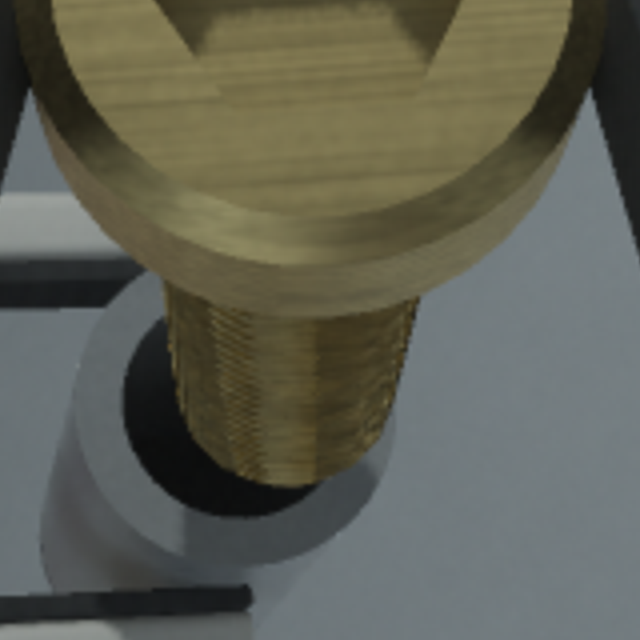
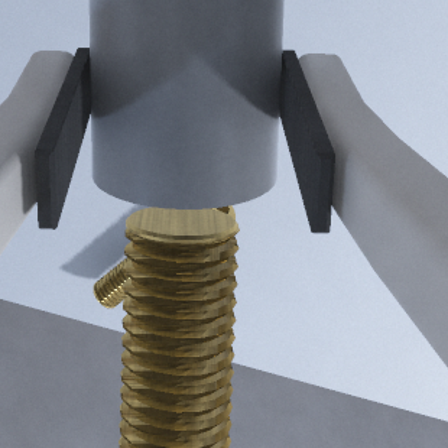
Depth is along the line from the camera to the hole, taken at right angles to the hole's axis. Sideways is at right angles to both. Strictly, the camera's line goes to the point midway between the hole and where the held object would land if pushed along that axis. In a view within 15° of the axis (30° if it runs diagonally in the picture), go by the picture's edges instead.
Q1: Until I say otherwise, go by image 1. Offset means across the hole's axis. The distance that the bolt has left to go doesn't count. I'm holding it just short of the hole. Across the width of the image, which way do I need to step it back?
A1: To the left.
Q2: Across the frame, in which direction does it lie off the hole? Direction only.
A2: right
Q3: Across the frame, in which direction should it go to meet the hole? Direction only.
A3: left
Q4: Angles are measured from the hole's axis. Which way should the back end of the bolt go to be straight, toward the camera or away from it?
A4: Away from the camera, by 5°.
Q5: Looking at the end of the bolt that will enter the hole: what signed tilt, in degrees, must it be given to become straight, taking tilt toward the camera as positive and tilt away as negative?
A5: 5°
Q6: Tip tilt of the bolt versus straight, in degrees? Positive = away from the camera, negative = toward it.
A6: +5°
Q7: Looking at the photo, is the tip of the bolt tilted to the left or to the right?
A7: To the right.
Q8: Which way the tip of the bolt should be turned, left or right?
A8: It should be turned to the left.
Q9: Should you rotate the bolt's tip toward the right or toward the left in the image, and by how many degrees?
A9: Toward the left, 6°
